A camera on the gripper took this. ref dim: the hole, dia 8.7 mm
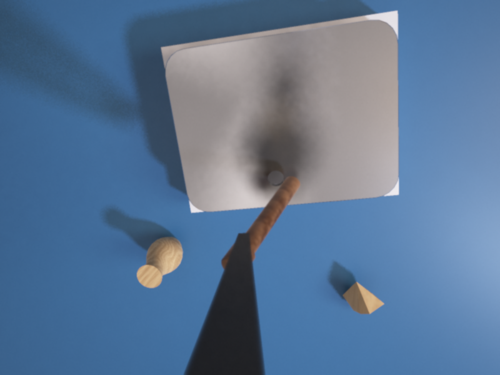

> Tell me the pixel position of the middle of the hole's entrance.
(275, 178)
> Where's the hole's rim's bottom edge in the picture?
(275, 186)
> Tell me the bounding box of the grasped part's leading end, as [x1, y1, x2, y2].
[288, 176, 299, 186]
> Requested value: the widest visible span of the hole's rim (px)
16 px
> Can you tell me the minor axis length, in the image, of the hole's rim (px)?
15 px
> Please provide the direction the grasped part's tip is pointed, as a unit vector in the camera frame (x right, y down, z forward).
[0.47, -0.55, 0.69]
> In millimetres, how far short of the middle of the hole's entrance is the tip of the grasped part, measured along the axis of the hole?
Unclear from nearly end-on: probably 2 to 20 mm. A look from the side would help.
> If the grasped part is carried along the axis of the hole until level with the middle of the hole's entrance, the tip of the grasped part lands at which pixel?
(293, 178)
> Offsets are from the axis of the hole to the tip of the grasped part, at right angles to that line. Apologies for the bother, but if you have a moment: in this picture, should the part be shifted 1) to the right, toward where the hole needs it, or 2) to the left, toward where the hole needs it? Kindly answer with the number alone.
2
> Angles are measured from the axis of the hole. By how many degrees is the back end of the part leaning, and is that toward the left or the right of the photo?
23°, toward the left.
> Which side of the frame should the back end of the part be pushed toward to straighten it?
Right
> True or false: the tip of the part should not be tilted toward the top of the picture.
True
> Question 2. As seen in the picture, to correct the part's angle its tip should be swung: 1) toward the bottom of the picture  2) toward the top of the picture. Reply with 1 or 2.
1
